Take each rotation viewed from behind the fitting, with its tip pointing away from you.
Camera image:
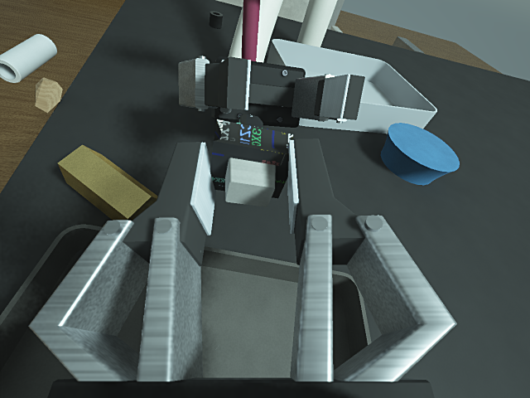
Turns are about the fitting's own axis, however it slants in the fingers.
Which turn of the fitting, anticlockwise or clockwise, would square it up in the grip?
Anticlockwise
